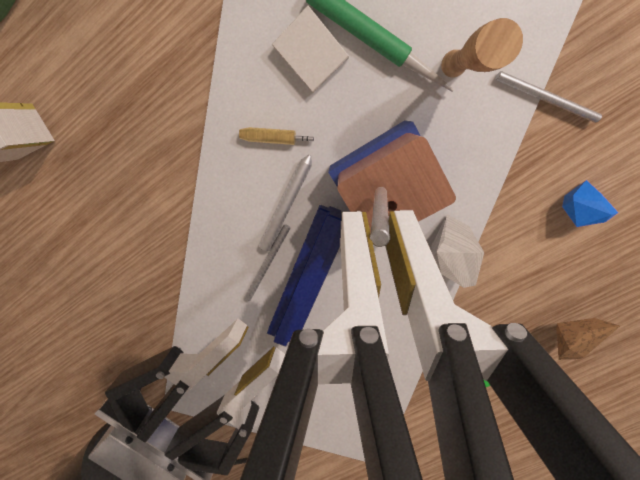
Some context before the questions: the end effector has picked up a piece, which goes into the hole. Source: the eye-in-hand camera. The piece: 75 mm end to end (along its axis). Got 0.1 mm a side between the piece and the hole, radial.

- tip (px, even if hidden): (380, 192)
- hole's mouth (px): (391, 206)
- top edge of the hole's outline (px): (391, 201)
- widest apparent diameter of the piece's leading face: 10 px
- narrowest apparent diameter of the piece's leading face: 10 px
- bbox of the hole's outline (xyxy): [385, 201, 397, 212]
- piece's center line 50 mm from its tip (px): (380, 217)
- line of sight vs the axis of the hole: 16°
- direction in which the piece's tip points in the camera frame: [0.18, -0.30, 0.94]
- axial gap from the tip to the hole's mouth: 10.5 mm
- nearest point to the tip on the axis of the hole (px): (393, 211)
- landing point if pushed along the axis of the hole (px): (378, 188)
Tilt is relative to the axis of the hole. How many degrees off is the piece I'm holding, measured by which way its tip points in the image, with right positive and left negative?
6°
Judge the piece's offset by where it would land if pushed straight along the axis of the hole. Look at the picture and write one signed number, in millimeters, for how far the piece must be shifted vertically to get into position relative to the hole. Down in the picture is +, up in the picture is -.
+10.1 mm
